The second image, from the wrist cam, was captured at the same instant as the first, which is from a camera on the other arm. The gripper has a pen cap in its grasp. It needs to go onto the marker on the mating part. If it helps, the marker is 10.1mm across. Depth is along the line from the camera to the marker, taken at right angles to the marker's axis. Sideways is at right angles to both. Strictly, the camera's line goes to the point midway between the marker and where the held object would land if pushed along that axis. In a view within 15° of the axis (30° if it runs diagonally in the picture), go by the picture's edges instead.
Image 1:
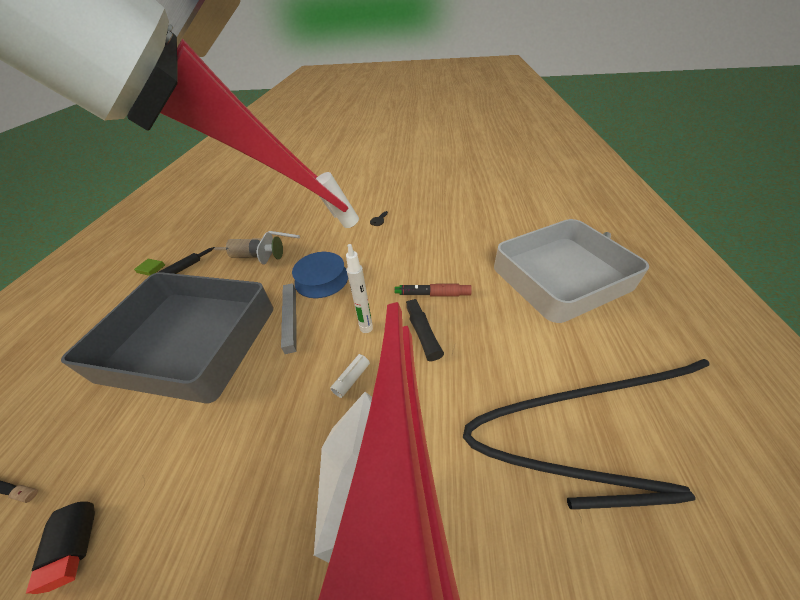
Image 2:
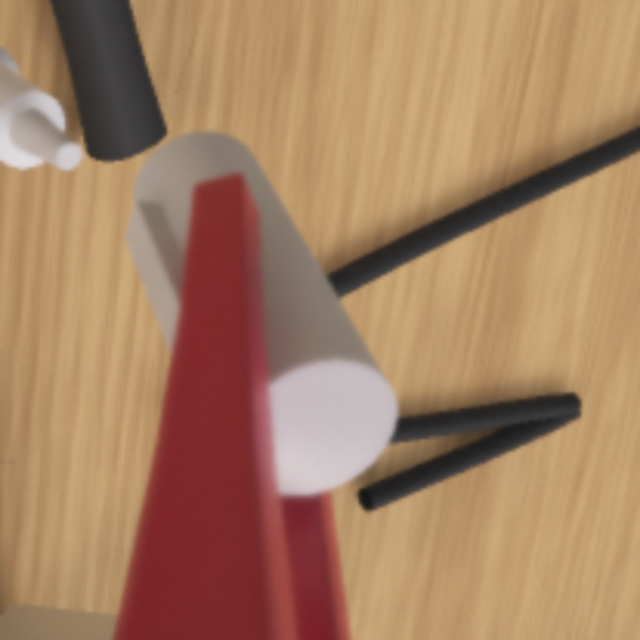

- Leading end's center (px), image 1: (351, 221)
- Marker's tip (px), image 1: (349, 245)
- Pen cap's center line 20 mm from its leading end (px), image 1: (336, 200)
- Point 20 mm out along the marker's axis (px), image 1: (344, 222)
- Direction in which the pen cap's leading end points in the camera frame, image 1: [0.37, 0.54, 0.75]
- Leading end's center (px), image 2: (197, 188)
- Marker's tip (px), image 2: (69, 156)
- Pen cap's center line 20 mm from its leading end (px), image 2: (253, 300)
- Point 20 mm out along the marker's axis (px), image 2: (169, 222)
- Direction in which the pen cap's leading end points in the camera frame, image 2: [-0.28, -0.49, 0.83]
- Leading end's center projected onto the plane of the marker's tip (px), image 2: (101, 130)
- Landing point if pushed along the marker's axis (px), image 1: (355, 242)
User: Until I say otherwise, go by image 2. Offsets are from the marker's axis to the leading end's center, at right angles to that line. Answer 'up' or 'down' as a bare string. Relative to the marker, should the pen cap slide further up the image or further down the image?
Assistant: down
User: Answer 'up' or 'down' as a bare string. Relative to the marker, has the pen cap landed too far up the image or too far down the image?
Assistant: up
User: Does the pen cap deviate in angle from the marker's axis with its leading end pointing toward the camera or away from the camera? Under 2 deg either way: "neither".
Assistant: Away
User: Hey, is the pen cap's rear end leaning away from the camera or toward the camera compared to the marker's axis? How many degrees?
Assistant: 11 deg toward
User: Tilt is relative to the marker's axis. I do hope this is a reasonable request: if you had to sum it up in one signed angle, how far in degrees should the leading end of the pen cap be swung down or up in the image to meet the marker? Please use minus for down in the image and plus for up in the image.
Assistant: -17°
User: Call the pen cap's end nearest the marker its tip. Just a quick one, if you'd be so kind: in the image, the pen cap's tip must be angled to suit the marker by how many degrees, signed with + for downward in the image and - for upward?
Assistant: +17°
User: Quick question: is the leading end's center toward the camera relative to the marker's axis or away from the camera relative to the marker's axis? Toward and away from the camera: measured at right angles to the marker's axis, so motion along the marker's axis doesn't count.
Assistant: Away
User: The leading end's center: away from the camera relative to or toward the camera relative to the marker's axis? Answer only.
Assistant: Away
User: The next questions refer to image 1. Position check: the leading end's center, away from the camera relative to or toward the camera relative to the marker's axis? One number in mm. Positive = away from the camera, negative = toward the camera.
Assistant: 1.5
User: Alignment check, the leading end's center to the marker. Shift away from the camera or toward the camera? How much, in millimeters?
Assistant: 1.5 mm toward
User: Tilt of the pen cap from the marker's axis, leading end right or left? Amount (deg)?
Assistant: 20 deg right
